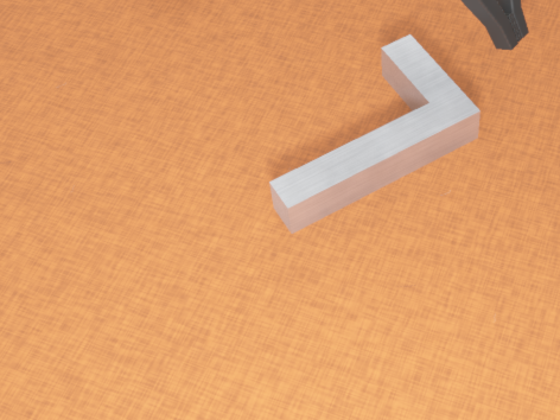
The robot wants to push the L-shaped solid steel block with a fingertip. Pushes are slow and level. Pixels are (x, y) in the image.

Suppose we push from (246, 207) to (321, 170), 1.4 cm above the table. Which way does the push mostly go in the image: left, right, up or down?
right

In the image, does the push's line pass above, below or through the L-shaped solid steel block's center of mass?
Through it

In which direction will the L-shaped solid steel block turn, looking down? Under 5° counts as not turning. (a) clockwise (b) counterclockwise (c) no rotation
c
